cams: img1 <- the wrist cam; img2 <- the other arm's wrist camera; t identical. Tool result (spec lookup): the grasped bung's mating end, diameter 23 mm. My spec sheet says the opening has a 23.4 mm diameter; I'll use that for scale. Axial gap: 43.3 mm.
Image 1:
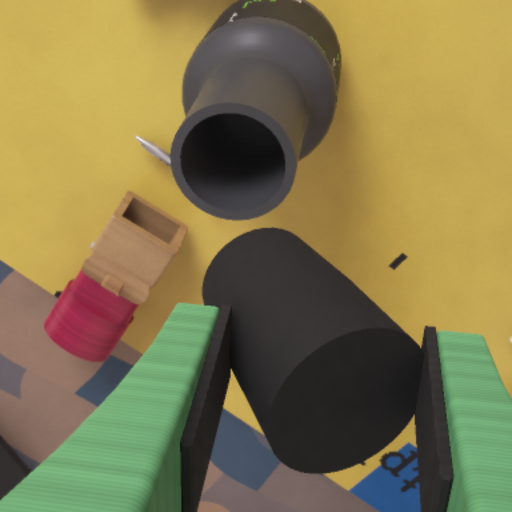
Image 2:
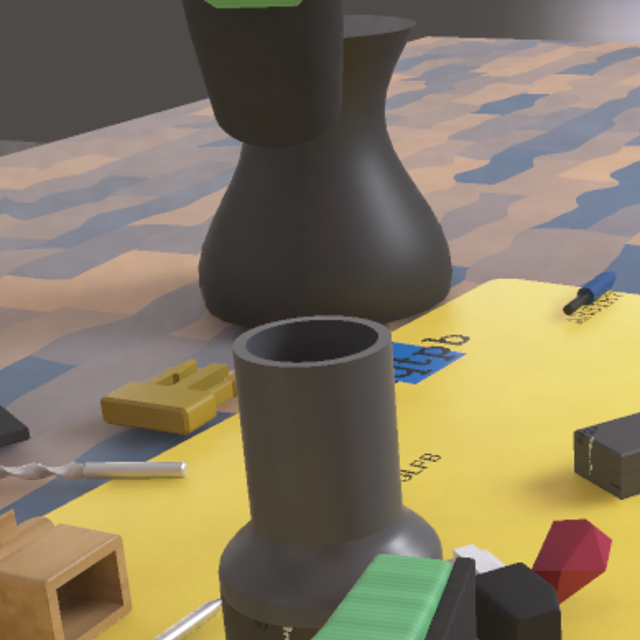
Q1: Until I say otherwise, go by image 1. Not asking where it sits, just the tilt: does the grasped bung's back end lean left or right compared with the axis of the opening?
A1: Right

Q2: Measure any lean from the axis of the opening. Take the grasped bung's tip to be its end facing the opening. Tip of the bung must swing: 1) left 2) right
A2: 2
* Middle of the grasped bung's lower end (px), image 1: (258, 280)
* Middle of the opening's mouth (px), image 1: (232, 163)
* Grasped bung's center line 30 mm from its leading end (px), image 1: (341, 391)
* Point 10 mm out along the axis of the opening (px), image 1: (224, 183)
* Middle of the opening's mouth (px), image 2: (312, 340)
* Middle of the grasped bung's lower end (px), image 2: (278, 105)
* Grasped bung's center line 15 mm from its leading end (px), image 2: (267, 26)
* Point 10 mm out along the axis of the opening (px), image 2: (307, 286)
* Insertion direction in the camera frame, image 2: [0.02, 0.93, 0.37]
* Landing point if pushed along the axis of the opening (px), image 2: (301, 362)
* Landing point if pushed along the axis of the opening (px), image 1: (283, 174)

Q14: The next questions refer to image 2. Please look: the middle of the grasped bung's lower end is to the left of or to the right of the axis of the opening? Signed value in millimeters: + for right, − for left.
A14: -2

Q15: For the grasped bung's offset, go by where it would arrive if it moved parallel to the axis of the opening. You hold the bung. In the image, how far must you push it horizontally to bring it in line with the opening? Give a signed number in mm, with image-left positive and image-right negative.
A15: -2 mm
